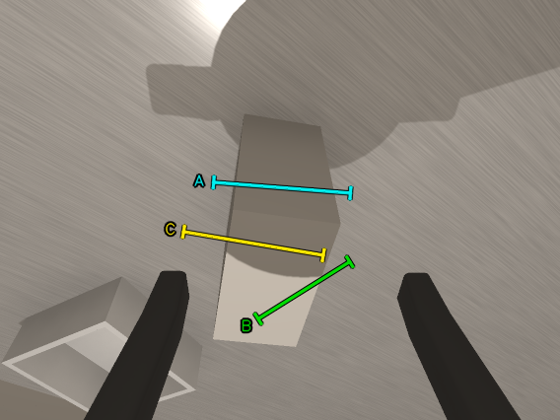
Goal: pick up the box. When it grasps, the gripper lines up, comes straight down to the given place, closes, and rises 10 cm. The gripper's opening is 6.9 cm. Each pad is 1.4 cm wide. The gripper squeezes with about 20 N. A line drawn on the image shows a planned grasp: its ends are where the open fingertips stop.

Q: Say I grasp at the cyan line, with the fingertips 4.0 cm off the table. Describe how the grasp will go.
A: It's held firmly, and lifts cleanly.
